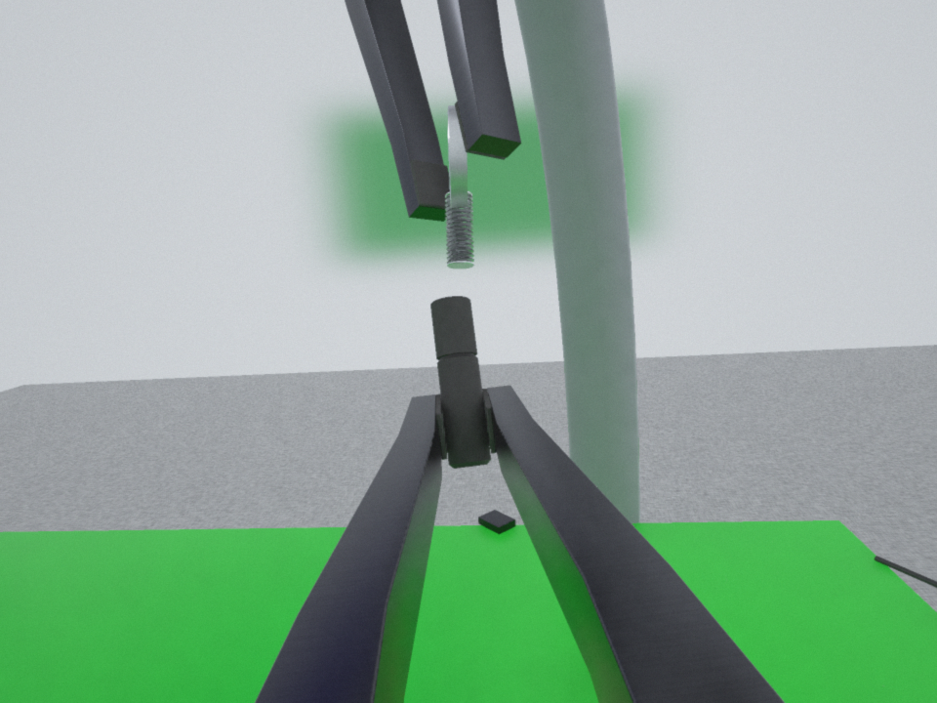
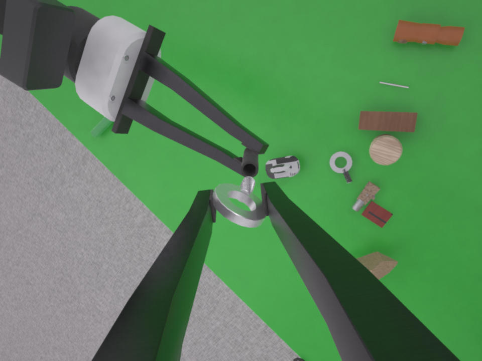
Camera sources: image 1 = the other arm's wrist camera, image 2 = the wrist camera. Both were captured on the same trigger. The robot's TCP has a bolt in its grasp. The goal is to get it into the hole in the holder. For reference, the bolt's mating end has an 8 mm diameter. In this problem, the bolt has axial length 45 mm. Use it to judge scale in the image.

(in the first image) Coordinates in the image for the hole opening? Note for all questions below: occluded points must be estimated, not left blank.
(450, 301)

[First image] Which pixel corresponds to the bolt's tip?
(460, 266)

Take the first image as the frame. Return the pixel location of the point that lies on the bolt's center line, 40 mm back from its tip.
(457, 128)

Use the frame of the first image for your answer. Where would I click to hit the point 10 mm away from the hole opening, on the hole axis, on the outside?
(446, 266)

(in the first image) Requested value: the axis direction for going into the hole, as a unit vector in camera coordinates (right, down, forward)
[0.12, 0.98, -0.18]

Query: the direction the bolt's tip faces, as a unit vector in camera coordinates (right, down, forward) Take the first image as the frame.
[0.03, 1.00, -0.09]

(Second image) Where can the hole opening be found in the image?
(249, 169)

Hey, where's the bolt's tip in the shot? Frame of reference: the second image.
(248, 182)

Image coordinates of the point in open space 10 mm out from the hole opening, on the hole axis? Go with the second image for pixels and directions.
(249, 174)

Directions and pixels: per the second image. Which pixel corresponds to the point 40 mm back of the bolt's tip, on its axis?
(236, 213)

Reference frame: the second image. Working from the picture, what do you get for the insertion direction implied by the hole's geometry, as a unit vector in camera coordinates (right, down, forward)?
[0.05, -0.33, 0.94]

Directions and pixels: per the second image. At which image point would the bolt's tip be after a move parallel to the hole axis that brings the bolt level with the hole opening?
(249, 176)

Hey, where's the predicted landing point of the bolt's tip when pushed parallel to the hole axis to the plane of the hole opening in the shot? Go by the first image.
(465, 301)

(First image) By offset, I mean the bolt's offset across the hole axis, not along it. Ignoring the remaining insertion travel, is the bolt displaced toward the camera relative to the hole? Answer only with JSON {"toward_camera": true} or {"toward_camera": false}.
{"toward_camera": false}

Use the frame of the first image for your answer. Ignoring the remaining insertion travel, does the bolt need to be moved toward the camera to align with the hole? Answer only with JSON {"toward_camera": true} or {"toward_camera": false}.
{"toward_camera": true}

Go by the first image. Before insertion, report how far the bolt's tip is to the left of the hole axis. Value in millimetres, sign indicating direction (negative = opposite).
-4.0

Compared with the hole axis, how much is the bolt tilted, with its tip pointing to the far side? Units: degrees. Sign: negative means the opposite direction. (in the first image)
5

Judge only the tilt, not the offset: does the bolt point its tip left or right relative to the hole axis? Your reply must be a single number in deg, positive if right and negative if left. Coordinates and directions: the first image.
-6

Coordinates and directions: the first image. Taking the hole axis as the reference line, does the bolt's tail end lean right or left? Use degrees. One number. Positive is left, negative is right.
-6

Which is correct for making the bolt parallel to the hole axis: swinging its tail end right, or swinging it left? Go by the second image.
Right

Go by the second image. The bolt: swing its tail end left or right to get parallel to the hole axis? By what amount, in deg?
Right, 7°
